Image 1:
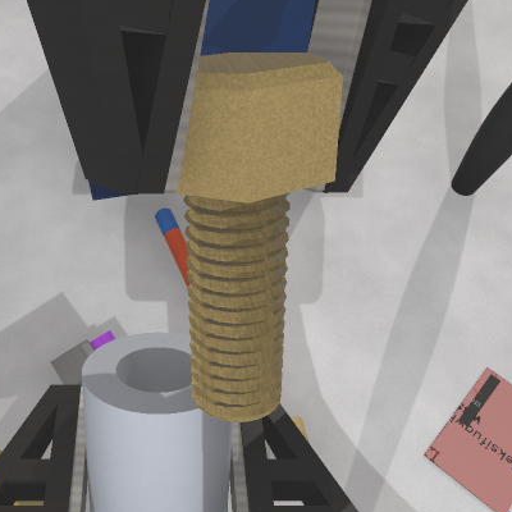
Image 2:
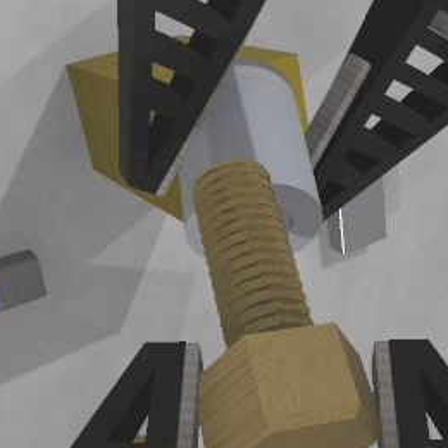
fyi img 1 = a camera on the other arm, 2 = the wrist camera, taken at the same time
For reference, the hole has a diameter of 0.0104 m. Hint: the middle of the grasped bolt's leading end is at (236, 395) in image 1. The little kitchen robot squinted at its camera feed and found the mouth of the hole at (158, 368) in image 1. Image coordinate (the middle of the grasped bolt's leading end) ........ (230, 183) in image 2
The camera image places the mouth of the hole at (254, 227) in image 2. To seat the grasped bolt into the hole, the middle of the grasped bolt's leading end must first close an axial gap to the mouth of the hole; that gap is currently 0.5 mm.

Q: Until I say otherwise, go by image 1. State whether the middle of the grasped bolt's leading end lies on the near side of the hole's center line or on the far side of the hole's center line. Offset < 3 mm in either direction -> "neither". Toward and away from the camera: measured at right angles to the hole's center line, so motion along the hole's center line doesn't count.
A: Near side
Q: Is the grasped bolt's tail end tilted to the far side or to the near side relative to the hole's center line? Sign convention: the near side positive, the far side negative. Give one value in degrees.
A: 3
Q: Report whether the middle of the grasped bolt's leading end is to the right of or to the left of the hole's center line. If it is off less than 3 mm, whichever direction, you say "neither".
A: Right
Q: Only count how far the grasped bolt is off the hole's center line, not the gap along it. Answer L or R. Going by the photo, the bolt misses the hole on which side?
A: R
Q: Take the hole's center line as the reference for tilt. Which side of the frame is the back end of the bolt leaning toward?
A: Left
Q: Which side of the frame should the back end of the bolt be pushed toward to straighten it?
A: Right
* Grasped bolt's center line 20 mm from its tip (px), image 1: (236, 225)
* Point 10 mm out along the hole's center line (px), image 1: (158, 292)
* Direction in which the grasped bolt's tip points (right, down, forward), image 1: [0.06, 0.90, 0.44]
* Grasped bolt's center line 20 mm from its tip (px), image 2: (267, 323)
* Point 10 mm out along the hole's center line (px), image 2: (265, 291)
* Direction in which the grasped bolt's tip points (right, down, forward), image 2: [-0.25, -0.75, 0.61]
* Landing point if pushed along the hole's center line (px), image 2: (230, 180)
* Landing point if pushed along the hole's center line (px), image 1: (236, 399)
